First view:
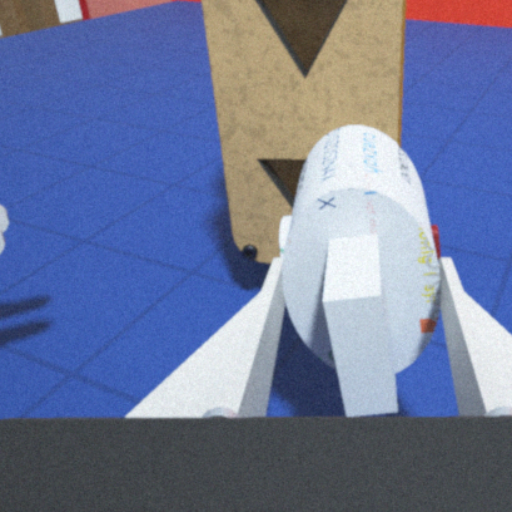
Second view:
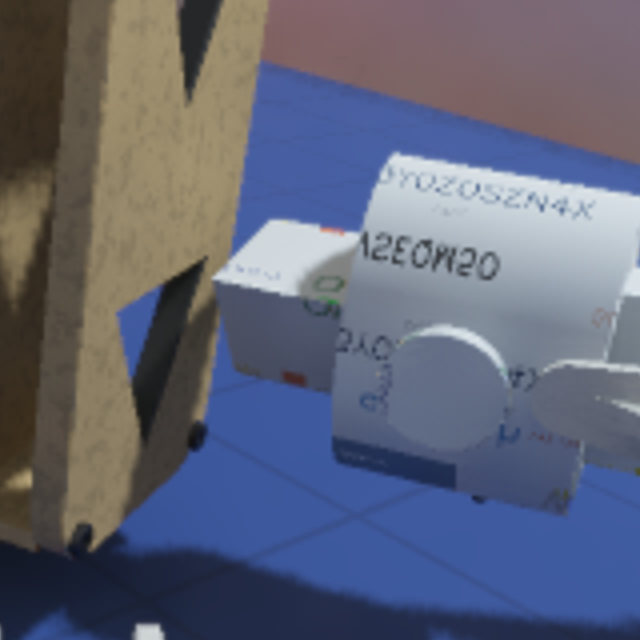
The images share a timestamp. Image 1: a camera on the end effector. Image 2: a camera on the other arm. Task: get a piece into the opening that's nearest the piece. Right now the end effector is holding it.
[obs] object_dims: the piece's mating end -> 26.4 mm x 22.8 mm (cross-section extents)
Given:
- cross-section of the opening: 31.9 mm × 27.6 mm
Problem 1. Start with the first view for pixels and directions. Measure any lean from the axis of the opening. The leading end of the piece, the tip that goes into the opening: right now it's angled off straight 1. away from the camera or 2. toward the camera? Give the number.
1
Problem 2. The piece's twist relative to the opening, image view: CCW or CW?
CCW
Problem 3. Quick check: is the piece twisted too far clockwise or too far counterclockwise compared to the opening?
counterclockwise
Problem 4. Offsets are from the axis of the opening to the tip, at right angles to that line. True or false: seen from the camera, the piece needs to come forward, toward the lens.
False
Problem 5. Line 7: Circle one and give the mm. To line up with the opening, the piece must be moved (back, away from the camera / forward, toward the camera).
Back, away from the camera, 7.5 mm
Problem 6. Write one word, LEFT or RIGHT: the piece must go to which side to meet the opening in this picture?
LEFT
